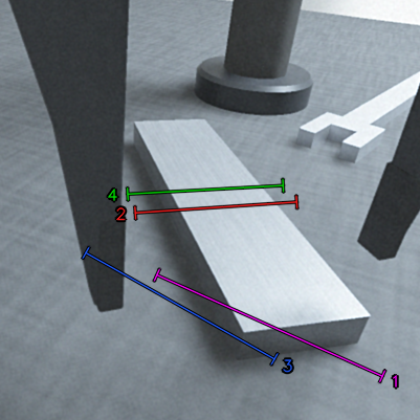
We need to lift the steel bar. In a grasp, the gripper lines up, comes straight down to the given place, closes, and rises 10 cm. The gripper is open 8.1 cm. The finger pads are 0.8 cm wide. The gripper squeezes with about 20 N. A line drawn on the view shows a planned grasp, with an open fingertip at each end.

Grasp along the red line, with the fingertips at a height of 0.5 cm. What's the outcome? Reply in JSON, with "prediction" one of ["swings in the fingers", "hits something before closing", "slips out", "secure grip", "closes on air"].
{"prediction": "secure grip"}
